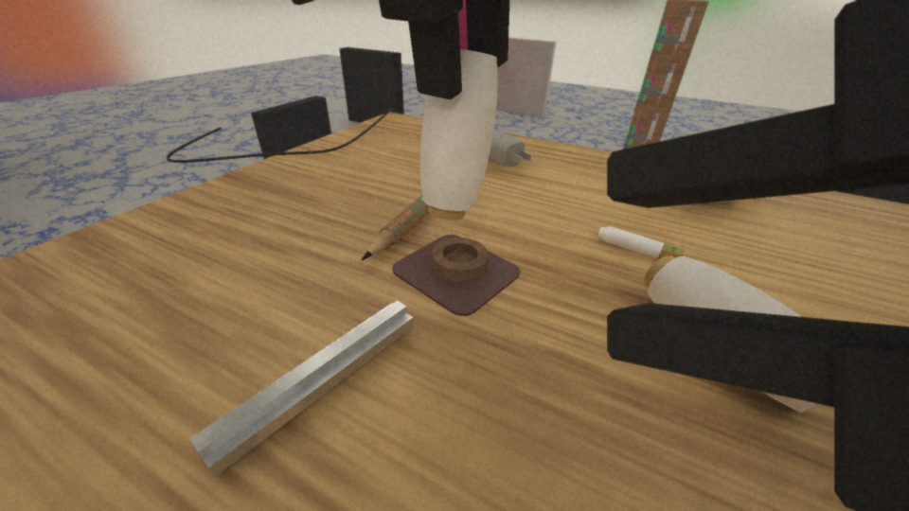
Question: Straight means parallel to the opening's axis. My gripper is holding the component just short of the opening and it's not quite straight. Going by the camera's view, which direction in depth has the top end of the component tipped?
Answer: Away from the camera
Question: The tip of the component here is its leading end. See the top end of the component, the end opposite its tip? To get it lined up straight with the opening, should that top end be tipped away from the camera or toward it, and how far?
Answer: Toward the camera, 12 degrees.
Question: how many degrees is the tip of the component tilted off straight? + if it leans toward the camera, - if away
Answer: +12°
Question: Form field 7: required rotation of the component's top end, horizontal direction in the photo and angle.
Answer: Left, 6°
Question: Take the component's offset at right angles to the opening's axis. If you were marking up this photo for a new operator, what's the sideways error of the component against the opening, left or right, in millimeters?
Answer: Left, 8.5 mm
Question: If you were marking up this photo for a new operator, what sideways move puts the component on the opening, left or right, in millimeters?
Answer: Right, 8.5 mm
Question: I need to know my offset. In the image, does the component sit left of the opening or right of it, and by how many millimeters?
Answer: Left of it, 8.5 mm
